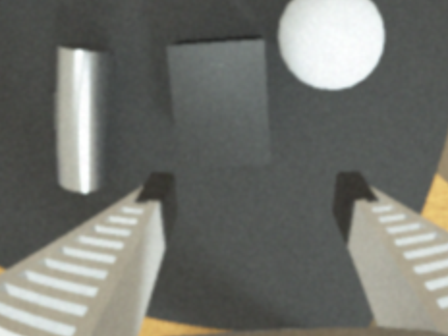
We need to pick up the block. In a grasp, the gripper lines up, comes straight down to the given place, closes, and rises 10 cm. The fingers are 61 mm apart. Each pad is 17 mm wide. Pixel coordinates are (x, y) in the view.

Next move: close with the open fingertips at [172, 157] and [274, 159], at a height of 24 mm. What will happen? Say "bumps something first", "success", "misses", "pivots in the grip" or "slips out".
success
